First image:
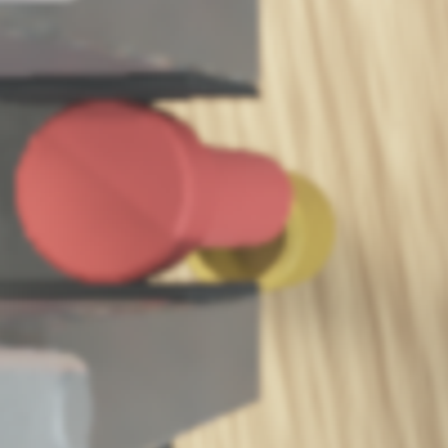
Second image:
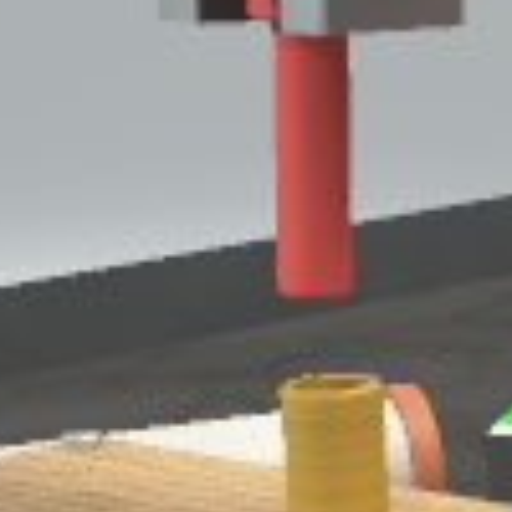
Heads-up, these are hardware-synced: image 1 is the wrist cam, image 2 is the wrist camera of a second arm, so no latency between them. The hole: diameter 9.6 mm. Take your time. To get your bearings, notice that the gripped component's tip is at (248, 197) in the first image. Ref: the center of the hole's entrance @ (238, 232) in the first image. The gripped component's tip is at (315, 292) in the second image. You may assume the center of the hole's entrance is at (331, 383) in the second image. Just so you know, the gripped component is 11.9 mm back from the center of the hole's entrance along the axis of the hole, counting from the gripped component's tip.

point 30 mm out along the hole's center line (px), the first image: (149, 242)
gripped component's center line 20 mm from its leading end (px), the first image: (180, 193)
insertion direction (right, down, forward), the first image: [0.27, -0.03, 0.96]
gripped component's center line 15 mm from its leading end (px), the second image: (313, 163)
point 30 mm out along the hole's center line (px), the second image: (314, 130)
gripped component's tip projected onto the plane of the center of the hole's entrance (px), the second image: (321, 393)
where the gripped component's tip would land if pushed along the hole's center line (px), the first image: (279, 195)

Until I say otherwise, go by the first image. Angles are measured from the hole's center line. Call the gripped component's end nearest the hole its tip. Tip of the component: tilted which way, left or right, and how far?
2° to the right

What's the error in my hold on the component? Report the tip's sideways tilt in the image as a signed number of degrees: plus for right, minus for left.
2°

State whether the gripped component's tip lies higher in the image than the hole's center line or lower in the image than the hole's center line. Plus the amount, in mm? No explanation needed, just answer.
3.6 mm higher

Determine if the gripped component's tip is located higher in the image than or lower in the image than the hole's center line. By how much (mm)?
3.6 mm higher

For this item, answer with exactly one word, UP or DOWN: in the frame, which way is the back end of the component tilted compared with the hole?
UP

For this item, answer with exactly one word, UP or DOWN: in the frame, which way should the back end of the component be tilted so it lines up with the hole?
DOWN
